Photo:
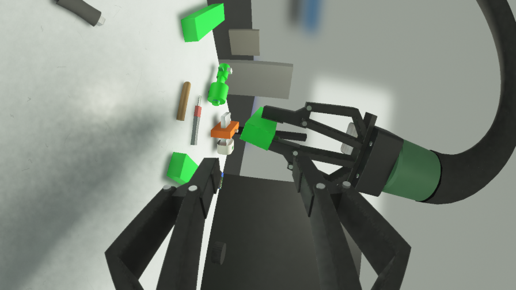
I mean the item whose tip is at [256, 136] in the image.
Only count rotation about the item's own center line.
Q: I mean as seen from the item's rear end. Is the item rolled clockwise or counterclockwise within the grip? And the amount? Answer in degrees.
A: Counterclockwise, 9°
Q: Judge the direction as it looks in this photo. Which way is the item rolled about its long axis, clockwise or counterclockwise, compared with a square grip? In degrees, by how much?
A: Clockwise, 9°
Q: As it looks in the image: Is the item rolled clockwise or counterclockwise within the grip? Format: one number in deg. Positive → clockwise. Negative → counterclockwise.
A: +9
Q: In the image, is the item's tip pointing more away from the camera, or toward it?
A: Toward
